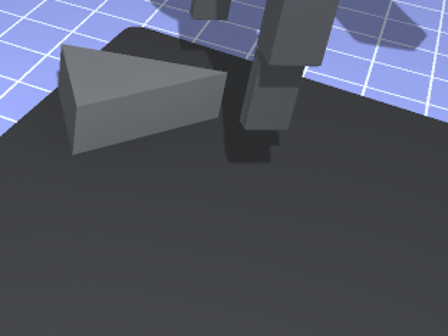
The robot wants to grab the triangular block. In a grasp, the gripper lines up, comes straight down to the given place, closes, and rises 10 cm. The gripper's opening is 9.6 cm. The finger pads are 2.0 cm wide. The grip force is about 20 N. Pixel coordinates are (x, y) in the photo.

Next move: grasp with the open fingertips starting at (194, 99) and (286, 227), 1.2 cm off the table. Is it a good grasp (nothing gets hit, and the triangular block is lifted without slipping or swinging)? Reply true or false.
false
